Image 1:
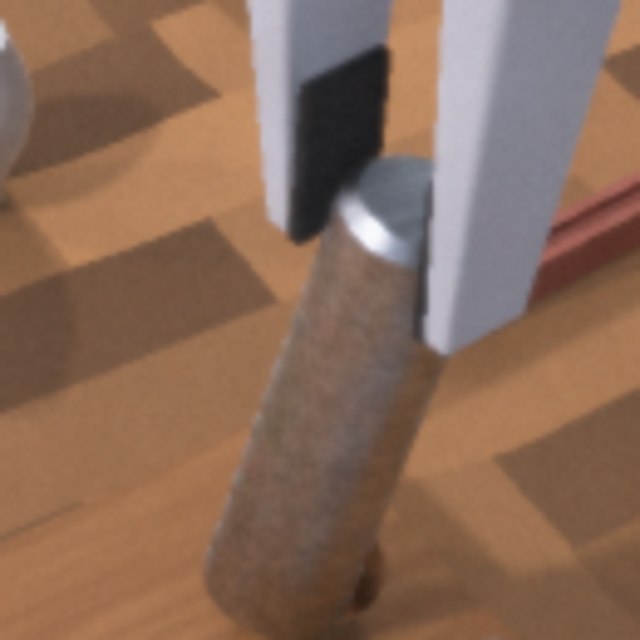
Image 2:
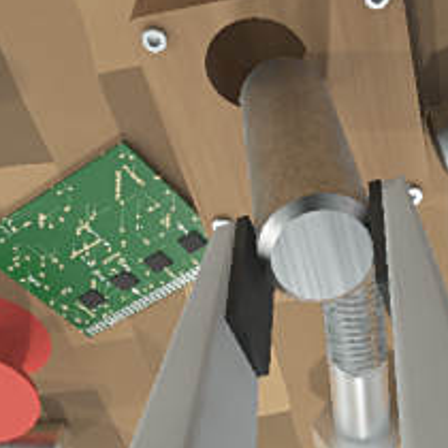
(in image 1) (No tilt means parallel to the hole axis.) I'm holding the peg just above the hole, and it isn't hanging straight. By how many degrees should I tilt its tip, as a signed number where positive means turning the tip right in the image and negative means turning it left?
13°
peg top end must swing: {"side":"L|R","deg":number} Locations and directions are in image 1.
{"side":"L","deg":13}
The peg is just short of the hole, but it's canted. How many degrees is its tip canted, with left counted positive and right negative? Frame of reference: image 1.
+13°
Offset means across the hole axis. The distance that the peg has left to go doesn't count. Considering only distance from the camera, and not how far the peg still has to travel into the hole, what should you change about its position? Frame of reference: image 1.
Move it farther from the camera
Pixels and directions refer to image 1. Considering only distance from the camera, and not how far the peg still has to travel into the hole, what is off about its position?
It is too close to the camera
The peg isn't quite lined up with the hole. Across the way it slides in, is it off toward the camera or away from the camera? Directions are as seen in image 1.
toward
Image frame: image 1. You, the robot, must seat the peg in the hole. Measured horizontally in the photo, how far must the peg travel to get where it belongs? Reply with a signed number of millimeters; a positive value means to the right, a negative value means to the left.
+3.5 mm
